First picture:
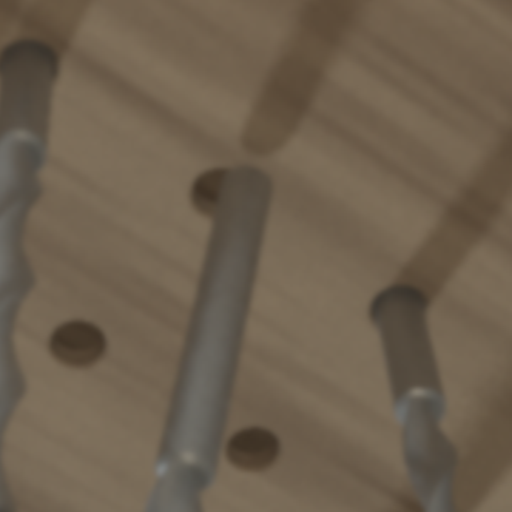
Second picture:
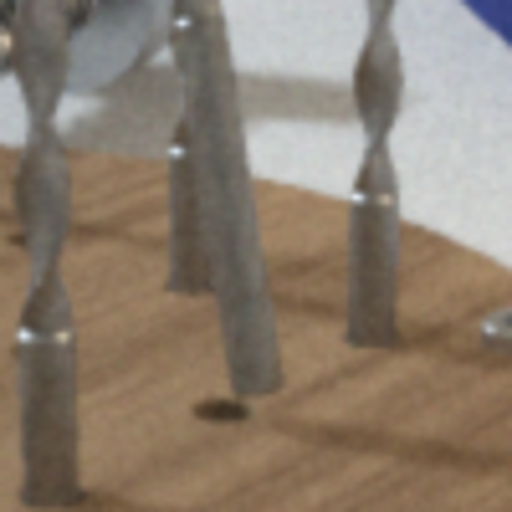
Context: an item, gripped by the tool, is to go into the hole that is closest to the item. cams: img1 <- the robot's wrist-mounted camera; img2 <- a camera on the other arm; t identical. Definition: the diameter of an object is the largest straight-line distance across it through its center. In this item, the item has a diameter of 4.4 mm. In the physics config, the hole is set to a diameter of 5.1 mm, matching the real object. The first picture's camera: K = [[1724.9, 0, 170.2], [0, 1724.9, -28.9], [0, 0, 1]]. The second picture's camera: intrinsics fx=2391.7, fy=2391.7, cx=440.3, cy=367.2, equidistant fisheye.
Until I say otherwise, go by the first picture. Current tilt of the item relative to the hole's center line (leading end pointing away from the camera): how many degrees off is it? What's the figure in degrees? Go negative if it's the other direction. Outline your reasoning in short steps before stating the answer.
Leading end at (248, 181)
30 mm back along its center line: (186, 467)
If it were straight, that would be at (273, 422)
The difference has a component of 47.9 px farther from the camera
At about 10.9 px/mm, that's 47.9 / 10.9 = 4.4 mm
Its back end leans asin(4.4 / 30) = 8° that way, so its leading end points closer to the camera
Final answer: -8
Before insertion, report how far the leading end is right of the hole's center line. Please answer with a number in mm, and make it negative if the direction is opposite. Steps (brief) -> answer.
Leading end at (248, 181), hole at (221, 193)
Gap along the axis ≈ 2.5 mm
Pushed straight in, it lands at (246, 165)
Its miss has a component of 28.4 px right
Scale that way ≈ 11.52 px/mm
Offset = 28.4 / 11.52 = 2.5 mm
Final answer: +2.5
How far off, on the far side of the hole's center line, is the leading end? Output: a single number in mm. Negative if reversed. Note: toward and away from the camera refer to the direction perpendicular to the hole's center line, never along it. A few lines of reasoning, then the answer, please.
The first picture: leading end at (248, 181), hole at (221, 193)
The second picture: leading end at (258, 392), hole at (223, 409)
Let g be the gap along the axis, d the offset away from the first picture's camera, and s the offset to the right in the first picture
s ≈ 2.5 mm
In the first picture it looks -0.9 mm out along the axis: 0.56 g + 0.83 d - 0.01 s = -0.9
In the second picture it looks 1.4 mm out along the axis: 0.92 g - 0.03 d - 0.4 s = 1.4
Solving: g = 2.5 mm, d = -2.8 mm
Final answer: -2.8
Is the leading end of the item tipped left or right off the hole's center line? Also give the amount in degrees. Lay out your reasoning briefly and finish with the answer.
Leading end at (248, 181)
30 mm back along its center line: (186, 467)
If it were straight, that would be at (273, 422)
The difference has a component of 91.9 px left
At about 14.18 px/mm, that's 91.9 / 14.18 = 6.5 mm
Its back end leans asin(6.5 / 30) = 13° that way, so its leading end points right
Final answer: right, 13 degrees
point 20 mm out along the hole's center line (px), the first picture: (232, 341)
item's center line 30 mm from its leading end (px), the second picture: (199, 27)
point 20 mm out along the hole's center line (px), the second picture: (223, 178)
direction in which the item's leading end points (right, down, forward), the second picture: [0.15, 0.97, 0.19]
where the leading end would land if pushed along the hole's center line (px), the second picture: (258, 420)
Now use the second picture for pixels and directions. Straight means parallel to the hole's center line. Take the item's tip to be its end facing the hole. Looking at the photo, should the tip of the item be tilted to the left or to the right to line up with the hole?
To the left.
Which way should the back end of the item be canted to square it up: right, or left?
It should be canted right.
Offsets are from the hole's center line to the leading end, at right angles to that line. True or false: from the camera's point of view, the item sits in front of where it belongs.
True
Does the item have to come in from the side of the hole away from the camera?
No
